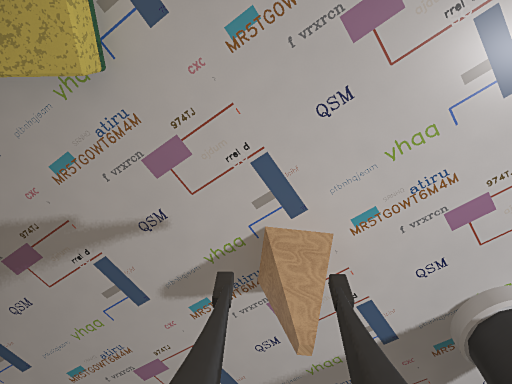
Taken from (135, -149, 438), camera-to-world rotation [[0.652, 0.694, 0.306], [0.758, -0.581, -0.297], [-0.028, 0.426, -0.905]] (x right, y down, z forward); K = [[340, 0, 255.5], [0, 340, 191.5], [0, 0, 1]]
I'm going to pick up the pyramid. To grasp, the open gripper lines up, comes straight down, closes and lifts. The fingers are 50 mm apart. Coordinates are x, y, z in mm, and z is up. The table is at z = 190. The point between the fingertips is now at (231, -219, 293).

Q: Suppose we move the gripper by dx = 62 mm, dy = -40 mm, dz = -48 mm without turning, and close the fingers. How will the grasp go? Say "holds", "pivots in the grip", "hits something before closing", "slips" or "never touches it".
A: holds
